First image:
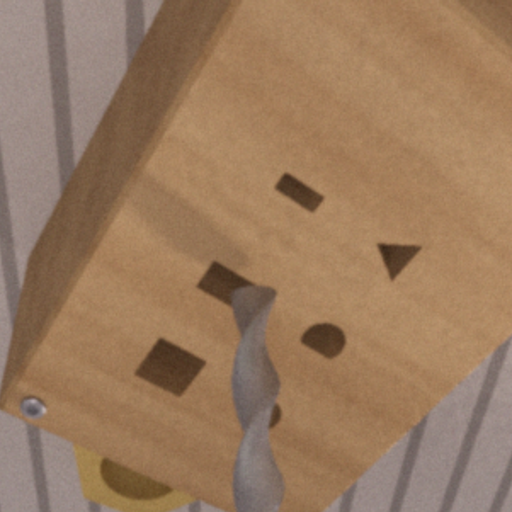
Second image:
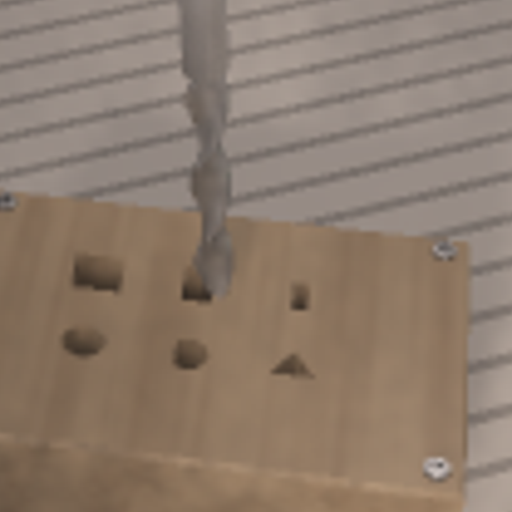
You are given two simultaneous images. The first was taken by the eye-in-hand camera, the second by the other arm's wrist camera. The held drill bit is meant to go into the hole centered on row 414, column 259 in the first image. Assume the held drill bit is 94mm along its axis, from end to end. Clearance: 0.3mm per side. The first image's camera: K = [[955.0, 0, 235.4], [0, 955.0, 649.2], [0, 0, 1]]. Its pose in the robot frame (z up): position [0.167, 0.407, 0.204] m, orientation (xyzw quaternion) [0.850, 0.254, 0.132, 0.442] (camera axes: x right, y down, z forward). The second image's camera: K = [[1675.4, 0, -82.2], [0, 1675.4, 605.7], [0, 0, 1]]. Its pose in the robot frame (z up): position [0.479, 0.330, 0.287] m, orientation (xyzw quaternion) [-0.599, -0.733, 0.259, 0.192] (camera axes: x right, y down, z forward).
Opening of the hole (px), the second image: (83, 341)
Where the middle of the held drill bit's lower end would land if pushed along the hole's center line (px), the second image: (212, 296)
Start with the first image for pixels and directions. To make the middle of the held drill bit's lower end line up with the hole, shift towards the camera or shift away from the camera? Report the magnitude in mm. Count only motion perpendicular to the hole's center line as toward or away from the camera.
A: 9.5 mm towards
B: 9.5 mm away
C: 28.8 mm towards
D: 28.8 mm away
D
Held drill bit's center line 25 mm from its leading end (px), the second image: (210, 189)
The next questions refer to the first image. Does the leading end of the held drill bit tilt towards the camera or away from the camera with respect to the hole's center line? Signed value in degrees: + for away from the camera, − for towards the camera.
-9
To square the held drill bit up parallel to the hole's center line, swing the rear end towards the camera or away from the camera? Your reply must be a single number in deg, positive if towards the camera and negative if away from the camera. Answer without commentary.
9
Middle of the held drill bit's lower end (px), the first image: (253, 293)
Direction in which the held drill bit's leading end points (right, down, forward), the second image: [0.17, 0.55, 0.82]
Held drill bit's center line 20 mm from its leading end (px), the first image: (256, 386)
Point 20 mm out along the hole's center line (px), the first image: (261, 488)
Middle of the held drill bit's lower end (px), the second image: (214, 284)
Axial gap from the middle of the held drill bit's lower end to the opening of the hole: 2.9 mm
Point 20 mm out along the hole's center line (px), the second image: (88, 261)
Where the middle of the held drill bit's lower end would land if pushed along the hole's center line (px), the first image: (253, 283)
